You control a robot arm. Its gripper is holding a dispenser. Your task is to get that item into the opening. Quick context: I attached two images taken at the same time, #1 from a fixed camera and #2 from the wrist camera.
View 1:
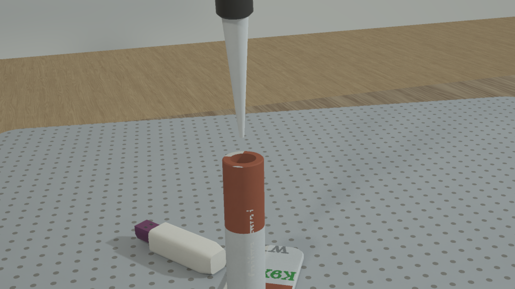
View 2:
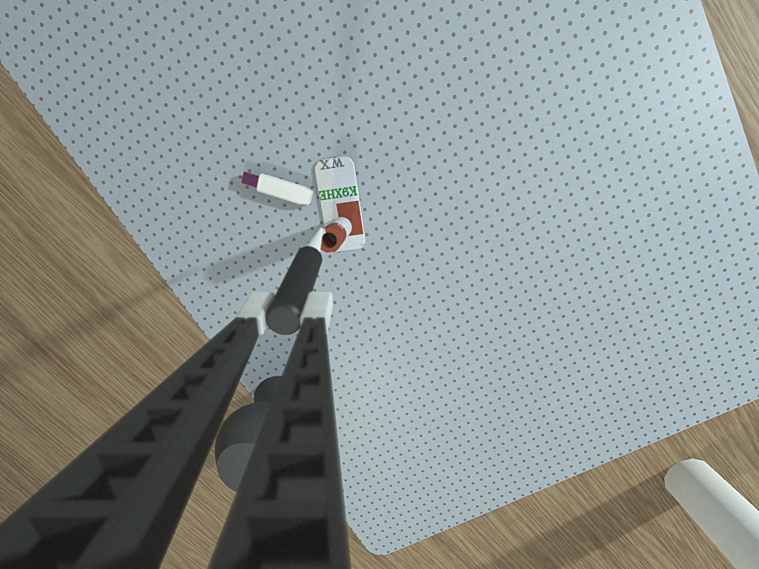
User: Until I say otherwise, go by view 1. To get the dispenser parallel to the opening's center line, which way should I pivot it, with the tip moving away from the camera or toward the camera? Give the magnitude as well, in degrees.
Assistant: Toward, 9.6 degrees

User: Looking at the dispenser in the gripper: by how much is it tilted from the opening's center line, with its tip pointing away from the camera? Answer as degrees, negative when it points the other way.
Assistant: 9.6

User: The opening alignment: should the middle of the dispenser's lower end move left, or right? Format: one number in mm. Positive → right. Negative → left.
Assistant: 0.3

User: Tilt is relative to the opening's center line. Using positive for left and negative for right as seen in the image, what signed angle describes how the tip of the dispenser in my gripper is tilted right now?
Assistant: -1.5°

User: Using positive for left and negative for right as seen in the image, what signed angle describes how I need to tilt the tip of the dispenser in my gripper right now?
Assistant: 1.5°

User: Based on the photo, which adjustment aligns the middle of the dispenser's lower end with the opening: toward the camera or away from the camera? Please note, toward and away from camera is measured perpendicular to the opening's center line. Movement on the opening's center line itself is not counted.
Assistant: Toward

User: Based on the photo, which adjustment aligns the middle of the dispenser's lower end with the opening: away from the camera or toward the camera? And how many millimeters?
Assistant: Toward, 8.1 mm

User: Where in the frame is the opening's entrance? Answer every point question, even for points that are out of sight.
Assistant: (243, 158)

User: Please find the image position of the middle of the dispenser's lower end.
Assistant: (241, 136)

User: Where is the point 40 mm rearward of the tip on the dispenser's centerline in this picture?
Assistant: (235, 33)

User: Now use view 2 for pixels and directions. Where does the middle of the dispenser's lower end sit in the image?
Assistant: (321, 229)

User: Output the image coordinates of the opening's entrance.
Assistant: (329, 240)

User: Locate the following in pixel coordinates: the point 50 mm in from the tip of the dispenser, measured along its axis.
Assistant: (308, 260)

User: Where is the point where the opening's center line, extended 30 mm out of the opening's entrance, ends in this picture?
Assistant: (320, 249)

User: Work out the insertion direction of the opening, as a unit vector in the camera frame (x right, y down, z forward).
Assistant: [0.04, -0.28, 0.96]

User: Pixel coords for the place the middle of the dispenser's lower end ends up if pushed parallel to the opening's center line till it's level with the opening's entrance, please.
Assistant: (322, 227)

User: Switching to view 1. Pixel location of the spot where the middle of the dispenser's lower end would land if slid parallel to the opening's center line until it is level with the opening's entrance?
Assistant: (242, 150)

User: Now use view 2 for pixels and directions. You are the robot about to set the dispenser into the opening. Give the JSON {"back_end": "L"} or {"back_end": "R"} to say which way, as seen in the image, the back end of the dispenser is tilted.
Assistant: {"back_end": "R"}

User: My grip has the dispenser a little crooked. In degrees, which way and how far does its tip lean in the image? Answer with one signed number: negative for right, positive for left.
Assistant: 2.3°

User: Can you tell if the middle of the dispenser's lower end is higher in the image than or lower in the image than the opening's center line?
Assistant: Higher

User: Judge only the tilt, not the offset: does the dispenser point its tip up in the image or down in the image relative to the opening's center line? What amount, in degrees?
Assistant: Up, 9.5 degrees

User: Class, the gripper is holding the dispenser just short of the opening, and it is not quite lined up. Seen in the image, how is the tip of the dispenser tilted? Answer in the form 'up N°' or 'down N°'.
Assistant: up 9.5°
